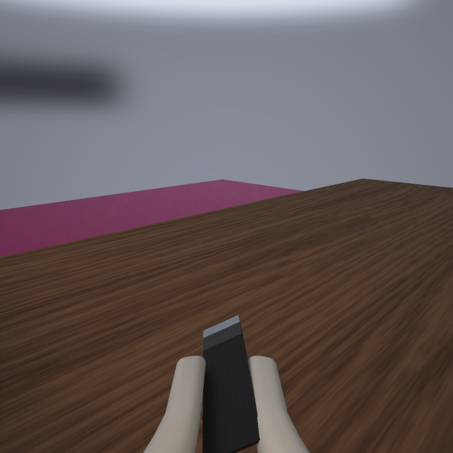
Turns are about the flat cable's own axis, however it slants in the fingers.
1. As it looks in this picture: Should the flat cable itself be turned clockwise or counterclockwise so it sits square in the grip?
Clockwise
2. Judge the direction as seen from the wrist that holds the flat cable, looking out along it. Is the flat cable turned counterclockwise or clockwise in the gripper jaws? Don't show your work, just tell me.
Counterclockwise
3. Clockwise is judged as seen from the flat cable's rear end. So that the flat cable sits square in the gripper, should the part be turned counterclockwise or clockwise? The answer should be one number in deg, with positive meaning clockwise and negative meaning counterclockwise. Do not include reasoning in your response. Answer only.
25
